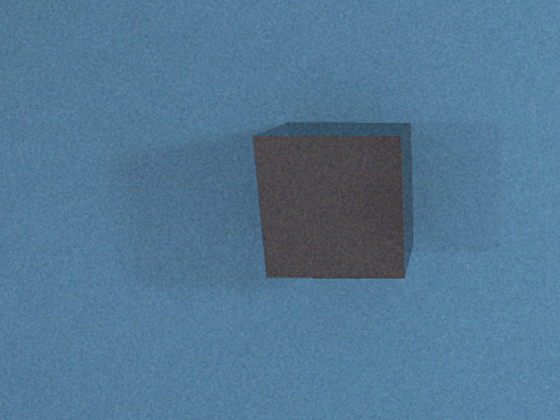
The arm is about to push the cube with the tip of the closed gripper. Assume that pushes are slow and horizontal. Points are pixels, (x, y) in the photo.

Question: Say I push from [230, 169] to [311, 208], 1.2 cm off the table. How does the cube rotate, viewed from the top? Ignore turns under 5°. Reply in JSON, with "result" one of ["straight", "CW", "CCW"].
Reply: {"result": "CCW"}
